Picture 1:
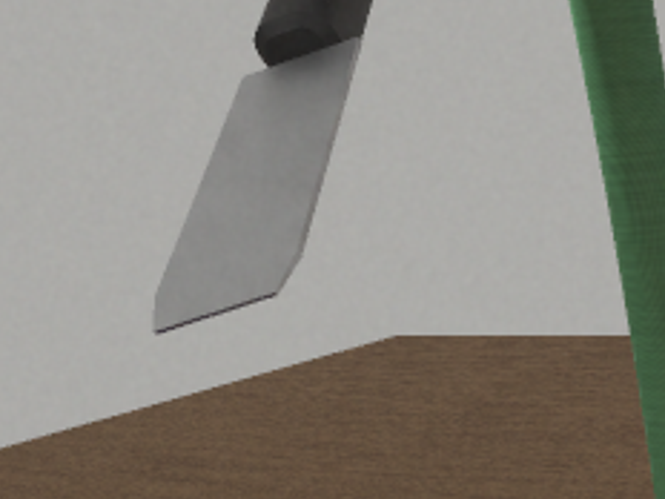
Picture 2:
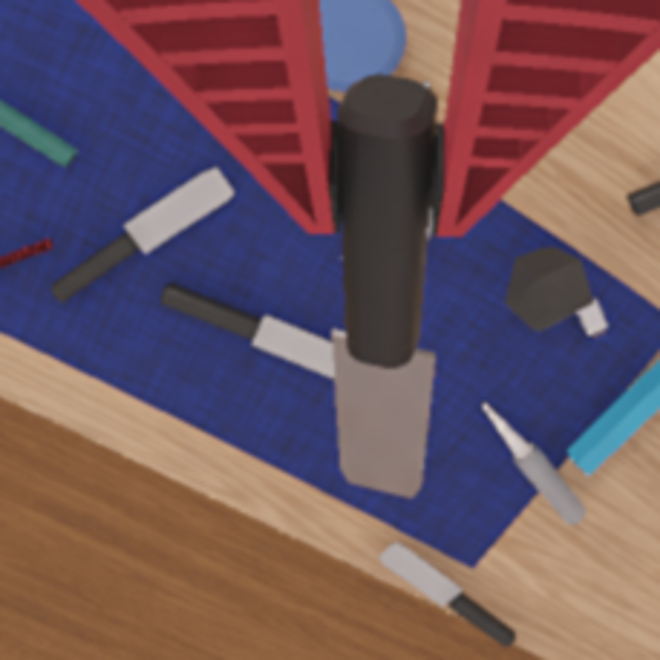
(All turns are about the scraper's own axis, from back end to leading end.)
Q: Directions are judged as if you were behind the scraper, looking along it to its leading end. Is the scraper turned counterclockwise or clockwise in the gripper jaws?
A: clockwise
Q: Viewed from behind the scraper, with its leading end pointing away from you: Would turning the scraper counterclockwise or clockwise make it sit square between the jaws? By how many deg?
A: counterclockwise, 14°
